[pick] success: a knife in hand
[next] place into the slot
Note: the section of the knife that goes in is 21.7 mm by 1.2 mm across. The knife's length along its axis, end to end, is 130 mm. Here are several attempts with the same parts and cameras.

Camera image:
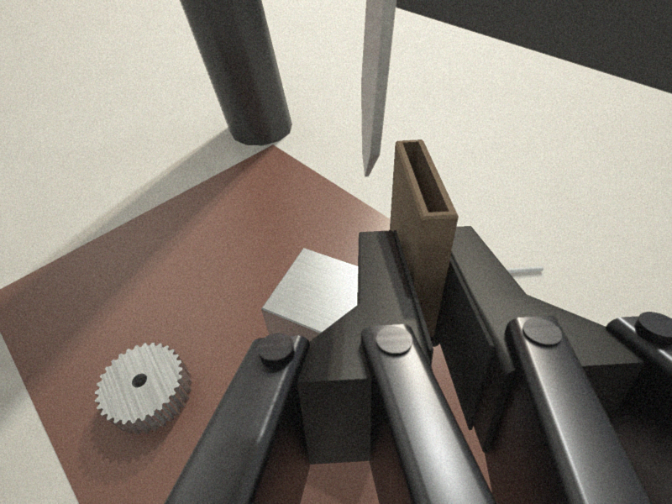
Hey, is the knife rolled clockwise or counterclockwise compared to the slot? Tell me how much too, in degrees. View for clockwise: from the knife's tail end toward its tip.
clockwise, 2°
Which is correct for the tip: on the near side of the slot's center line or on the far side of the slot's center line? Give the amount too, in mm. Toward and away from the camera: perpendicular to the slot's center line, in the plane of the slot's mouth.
near side, 9 mm
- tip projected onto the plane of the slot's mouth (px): (364, 197)

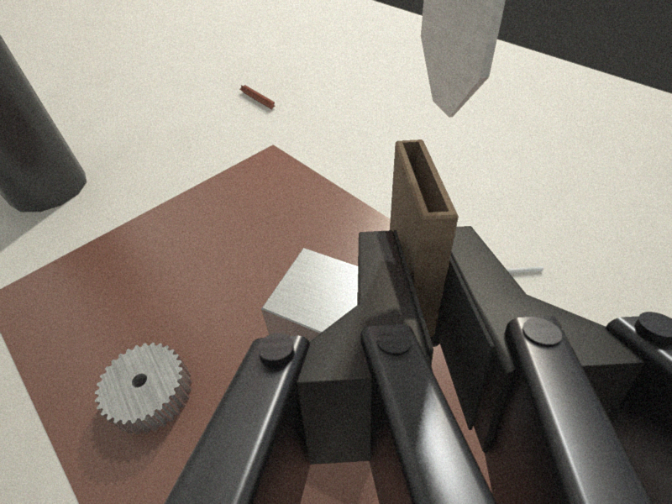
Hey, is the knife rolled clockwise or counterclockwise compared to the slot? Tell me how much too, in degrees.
counterclockwise, 8°
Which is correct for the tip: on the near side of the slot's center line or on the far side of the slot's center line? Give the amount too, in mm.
far side, 1 mm
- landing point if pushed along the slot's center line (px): (433, 171)

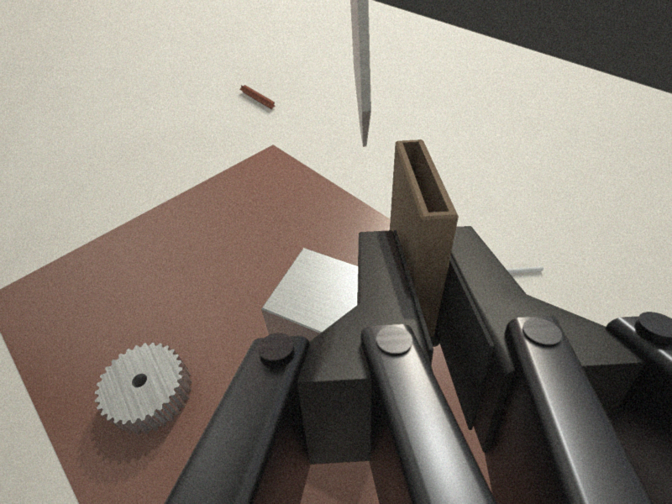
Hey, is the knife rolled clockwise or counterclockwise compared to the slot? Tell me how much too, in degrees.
clockwise, 1°
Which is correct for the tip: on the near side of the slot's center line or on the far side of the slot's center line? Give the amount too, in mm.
near side, 4 mm
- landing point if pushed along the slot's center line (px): (362, 180)

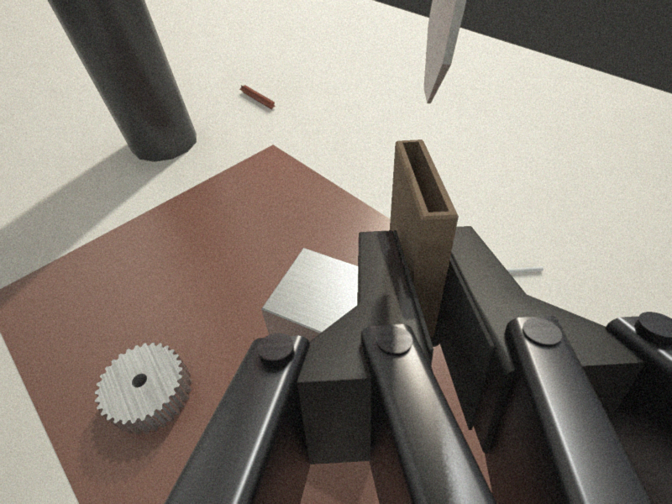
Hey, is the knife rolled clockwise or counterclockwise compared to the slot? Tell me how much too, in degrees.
clockwise, 7°
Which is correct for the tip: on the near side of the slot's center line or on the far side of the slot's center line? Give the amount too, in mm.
far side, 4 mm
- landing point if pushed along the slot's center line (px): (419, 160)

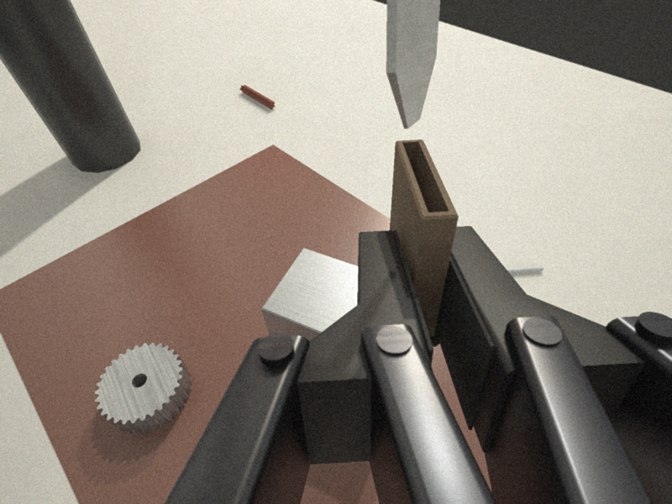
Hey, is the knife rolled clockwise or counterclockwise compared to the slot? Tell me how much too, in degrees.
clockwise, 26°
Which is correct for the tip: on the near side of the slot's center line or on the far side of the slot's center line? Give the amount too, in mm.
near side, 6 mm
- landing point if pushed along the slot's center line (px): (406, 189)

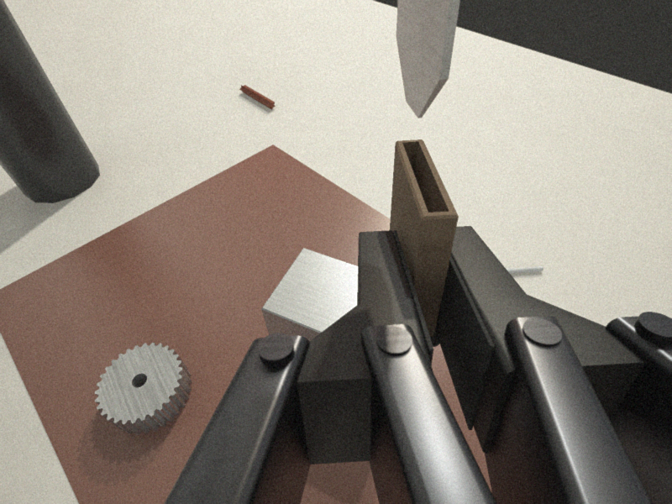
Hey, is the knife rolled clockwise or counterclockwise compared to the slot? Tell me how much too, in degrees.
counterclockwise, 5°
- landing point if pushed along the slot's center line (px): (407, 172)

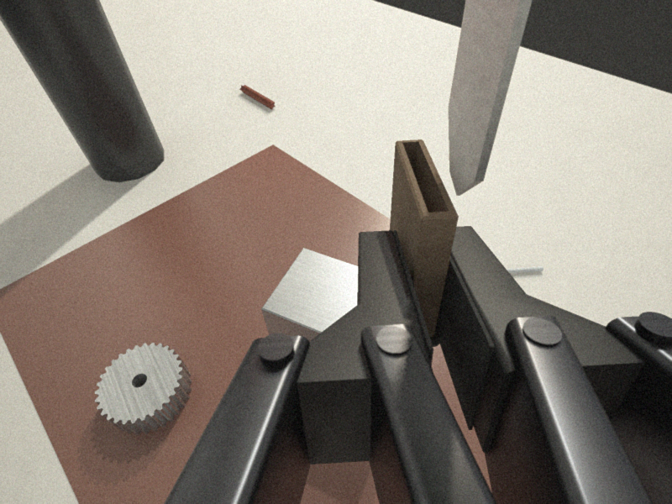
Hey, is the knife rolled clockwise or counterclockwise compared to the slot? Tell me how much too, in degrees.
clockwise, 5°
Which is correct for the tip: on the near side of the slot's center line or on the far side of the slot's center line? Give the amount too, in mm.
near side, 3 mm
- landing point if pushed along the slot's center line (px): (454, 184)

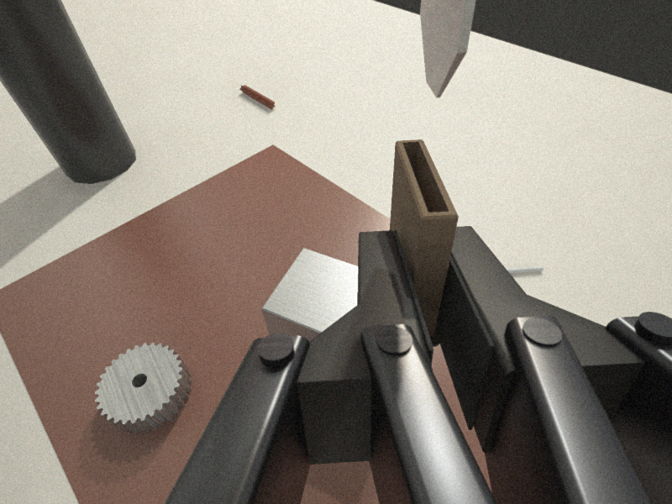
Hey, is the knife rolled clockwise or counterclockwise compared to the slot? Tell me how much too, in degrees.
0°
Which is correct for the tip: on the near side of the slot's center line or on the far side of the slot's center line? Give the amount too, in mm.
0 mm
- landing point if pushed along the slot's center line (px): (422, 172)
